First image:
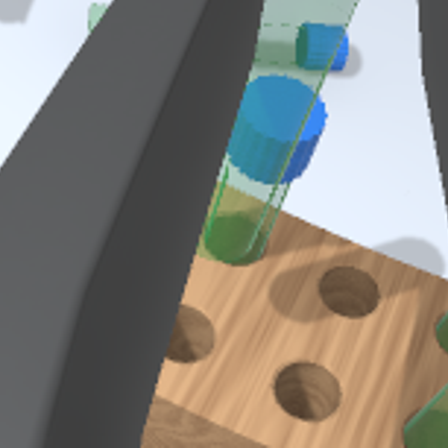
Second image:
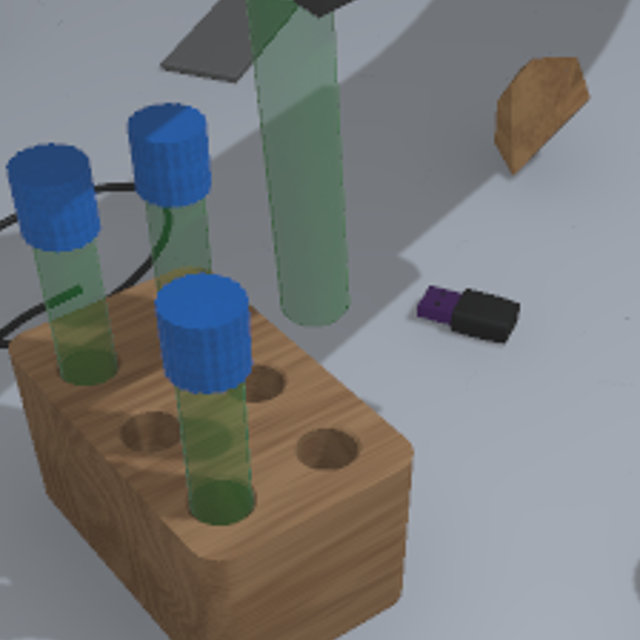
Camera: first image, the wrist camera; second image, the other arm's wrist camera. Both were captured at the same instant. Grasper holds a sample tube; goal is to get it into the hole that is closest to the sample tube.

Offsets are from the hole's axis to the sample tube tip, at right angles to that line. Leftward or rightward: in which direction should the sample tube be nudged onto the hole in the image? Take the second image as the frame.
Rightward

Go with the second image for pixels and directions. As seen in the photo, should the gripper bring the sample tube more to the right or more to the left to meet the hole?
It should bring it more to the right.

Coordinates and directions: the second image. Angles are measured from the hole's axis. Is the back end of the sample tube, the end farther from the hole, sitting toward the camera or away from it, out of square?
Toward the camera

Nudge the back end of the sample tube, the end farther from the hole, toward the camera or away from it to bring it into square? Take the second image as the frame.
Away from it

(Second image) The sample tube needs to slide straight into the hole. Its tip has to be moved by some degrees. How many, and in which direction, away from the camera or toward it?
2 degrees, toward the camera.

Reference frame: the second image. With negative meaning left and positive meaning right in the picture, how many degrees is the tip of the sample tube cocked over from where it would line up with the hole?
4°

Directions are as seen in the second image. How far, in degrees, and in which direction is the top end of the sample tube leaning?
4° to the left

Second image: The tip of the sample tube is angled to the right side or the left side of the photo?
It is angled to the right side.

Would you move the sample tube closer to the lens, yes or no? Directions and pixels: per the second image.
No
